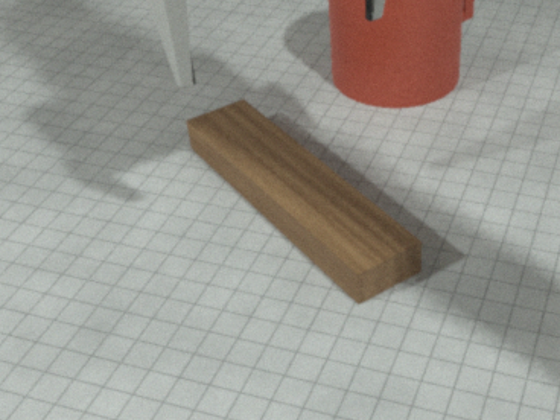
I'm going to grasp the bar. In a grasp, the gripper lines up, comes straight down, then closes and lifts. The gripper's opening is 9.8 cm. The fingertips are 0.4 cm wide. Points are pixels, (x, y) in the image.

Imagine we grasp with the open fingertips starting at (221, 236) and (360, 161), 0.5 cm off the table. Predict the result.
It's held firmly, and lifts cleanly.
